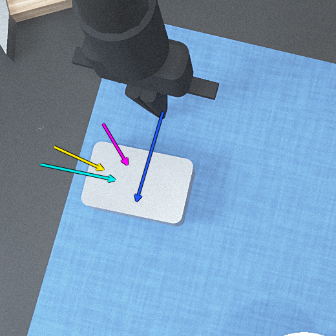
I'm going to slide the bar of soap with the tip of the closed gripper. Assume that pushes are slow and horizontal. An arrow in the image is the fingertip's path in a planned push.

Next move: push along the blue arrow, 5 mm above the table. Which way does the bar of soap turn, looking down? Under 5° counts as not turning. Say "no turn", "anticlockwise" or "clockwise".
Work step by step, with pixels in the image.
The push goes from [162, 112] to [136, 200].
In the image, it goes mostly down.
The center of mass is at [139, 184].
The push's line passes through the center of mass.
Pushing down, through the center of mass, slides it with almost no turn.
Answer: no turn
